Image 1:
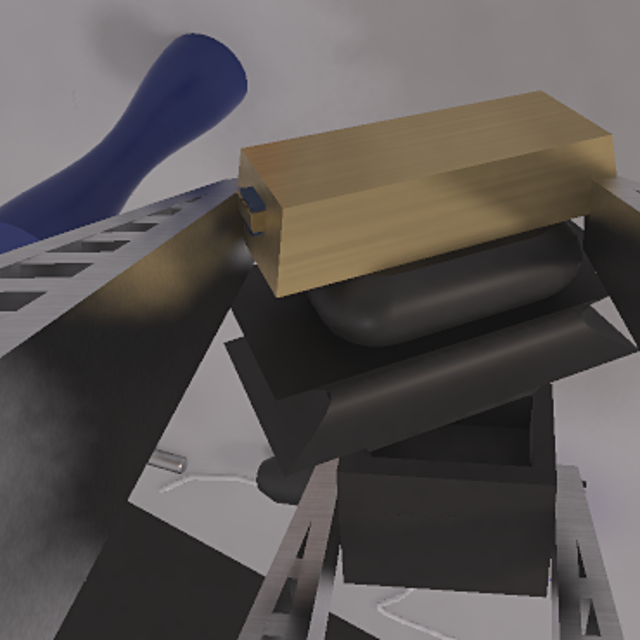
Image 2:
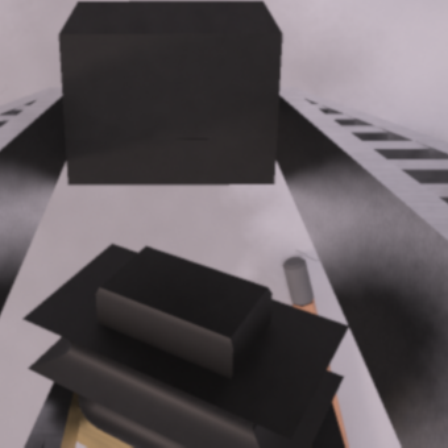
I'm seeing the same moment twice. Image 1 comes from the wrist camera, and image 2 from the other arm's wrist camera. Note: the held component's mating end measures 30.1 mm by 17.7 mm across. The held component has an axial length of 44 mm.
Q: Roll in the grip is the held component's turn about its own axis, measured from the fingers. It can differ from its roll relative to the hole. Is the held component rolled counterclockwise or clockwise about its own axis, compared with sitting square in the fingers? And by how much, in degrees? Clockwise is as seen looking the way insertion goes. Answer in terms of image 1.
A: counterclockwise, 25 deg
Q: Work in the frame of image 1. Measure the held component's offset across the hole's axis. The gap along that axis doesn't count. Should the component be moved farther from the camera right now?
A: Yes
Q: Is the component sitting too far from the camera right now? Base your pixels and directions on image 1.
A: No
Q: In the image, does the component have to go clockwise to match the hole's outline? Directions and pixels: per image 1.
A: Yes.
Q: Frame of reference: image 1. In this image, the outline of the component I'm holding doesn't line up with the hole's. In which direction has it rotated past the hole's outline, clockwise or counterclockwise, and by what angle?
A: Counterclockwise, 31°.
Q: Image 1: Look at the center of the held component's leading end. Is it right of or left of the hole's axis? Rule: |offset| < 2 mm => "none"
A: left
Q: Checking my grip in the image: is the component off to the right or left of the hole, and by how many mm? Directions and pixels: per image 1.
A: Left, 3.5 mm
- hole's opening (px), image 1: (451, 425)
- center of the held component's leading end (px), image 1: (431, 388)
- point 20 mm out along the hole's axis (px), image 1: (452, 340)
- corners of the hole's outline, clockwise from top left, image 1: (376, 387), (532, 396), (533, 466), (362, 456)
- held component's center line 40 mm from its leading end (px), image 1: (430, 168)
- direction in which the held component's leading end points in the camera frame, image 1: [-0.01, 0.89, 0.45]
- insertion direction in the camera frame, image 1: [-0.01, 0.89, 0.47]
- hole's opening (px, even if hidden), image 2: (171, 154)
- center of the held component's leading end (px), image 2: (183, 287)
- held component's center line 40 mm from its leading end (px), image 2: (184, 439)
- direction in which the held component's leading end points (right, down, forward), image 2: [-0.01, -0.93, -0.36]
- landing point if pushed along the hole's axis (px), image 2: (184, 189)
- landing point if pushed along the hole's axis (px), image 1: (431, 485)
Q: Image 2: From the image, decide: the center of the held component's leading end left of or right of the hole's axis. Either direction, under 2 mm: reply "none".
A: right
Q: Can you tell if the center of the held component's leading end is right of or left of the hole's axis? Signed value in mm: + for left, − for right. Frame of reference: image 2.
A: -2.6
